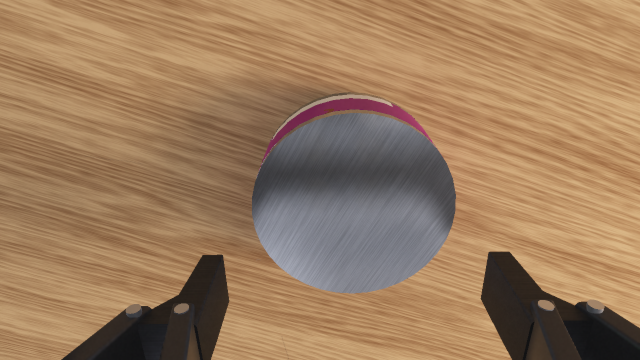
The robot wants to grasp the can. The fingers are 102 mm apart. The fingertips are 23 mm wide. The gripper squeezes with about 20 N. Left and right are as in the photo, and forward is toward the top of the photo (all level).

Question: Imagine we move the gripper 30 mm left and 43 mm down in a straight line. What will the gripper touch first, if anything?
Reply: The can
